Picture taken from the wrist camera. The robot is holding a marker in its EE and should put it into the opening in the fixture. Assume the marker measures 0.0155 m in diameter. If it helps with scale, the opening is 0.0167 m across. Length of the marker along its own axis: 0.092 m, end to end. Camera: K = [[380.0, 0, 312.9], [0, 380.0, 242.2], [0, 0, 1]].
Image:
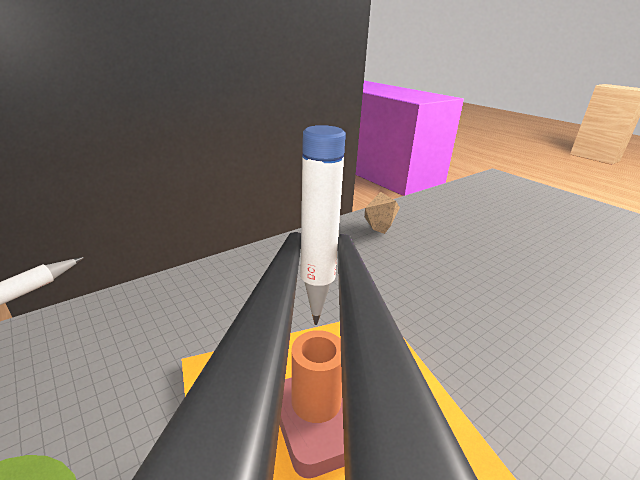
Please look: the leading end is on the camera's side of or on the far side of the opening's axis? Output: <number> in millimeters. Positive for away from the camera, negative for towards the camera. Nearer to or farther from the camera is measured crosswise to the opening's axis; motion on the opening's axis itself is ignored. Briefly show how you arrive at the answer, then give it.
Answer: Leading end at (315, 324), opening at (318, 349)
Gap along the axis ≈ 8.9 mm
Pushed straight in, it lands at (315, 337)
Its miss has a component of 11.4 px away from the camera
Scale that way ≈ 1.51 px/mm
Offset = 11.4 / 1.51 = 7.5 mm
So: 7.5
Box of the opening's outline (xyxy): [301, 336, 336, 362]
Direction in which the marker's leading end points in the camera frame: [-0.03, 0.87, 0.50]
